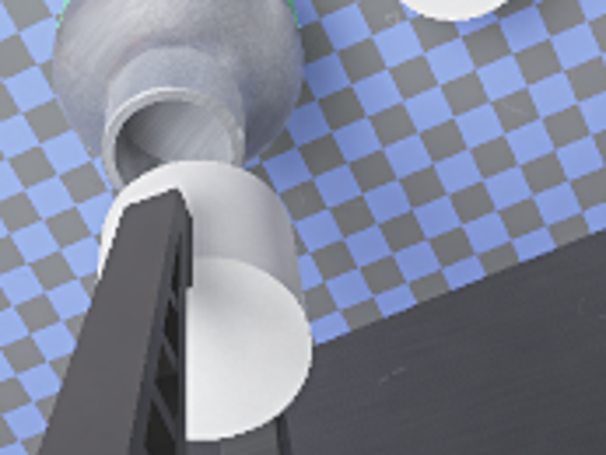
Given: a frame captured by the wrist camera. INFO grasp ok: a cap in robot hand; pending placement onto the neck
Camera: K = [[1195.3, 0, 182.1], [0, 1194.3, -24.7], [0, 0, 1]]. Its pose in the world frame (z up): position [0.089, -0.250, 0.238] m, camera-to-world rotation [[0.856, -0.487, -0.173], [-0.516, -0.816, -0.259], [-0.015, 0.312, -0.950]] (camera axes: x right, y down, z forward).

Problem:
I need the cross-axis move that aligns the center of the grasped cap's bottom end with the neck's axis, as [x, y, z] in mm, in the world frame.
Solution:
[-0.5, 6.9, 0.0]
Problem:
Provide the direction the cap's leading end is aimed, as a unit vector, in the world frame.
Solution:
[0.00, 0.04, -1.00]
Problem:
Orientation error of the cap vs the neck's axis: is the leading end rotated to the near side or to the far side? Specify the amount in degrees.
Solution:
Near side, 2 degrees
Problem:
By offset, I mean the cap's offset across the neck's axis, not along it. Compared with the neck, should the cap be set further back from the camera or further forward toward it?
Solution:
Further forward
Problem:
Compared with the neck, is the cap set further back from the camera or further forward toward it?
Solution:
Further back
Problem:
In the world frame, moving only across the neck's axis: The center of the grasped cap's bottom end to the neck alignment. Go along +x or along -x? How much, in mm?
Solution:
-x, 0.5 mm
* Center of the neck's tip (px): (172, 154)
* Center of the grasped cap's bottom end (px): (197, 243)
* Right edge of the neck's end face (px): (242, 156)
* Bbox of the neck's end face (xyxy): [103, 90, 242, 216]
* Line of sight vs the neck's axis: 27 degrees
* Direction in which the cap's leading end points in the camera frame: [-0.01, -0.34, 0.94]
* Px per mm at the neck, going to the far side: 5.6
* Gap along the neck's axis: 17.8 mm
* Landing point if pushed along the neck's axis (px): (197, 186)
